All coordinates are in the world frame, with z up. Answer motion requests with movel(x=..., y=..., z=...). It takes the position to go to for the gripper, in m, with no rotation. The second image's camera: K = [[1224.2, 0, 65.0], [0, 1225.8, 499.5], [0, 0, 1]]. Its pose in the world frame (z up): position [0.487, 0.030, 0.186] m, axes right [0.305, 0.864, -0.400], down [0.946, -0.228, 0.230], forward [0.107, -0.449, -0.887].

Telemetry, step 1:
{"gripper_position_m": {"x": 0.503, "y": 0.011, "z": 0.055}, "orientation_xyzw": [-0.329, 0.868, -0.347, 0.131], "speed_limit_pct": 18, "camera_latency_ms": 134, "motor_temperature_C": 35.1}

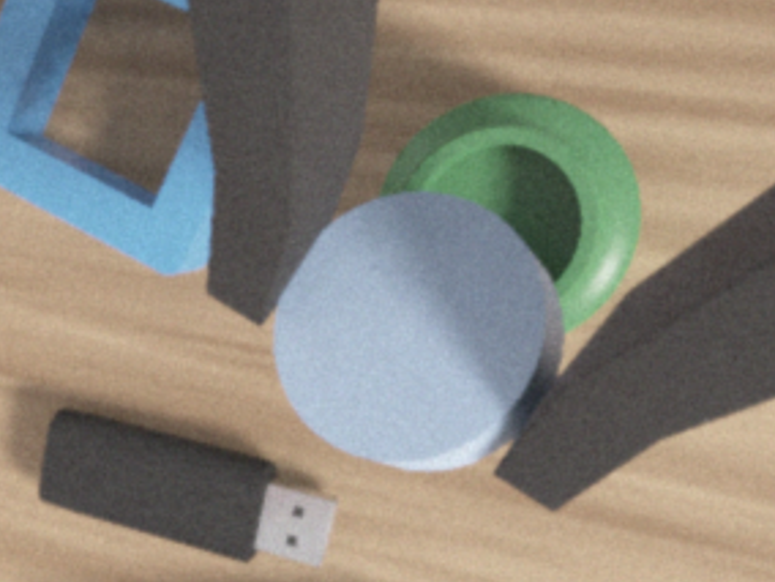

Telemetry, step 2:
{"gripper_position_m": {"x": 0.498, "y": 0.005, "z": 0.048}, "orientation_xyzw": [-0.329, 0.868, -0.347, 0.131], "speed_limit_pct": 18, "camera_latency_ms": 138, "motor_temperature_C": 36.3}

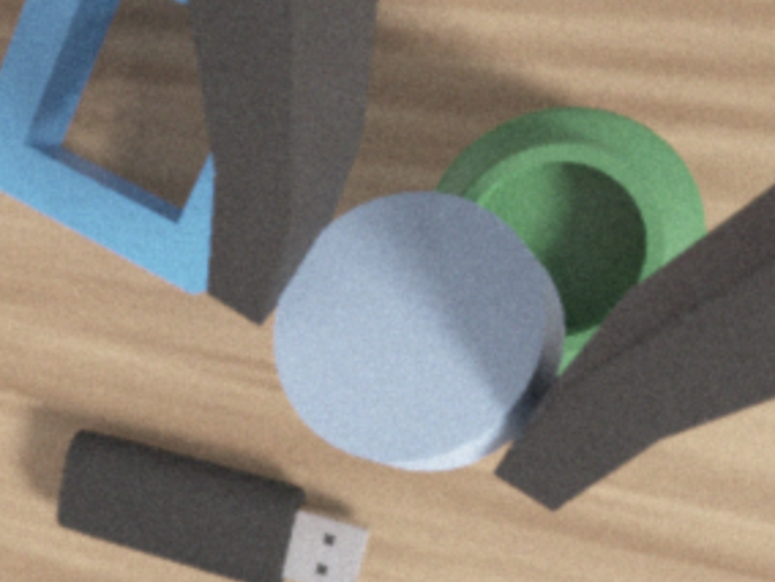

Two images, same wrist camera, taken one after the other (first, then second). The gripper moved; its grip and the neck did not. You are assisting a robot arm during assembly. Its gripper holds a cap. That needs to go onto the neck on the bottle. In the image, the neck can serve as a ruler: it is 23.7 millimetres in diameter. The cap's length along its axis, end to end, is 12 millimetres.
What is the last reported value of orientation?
[-0.329, 0.868, -0.347, 0.131]

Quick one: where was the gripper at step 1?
{"x": 0.503, "y": 0.011, "z": 0.055}
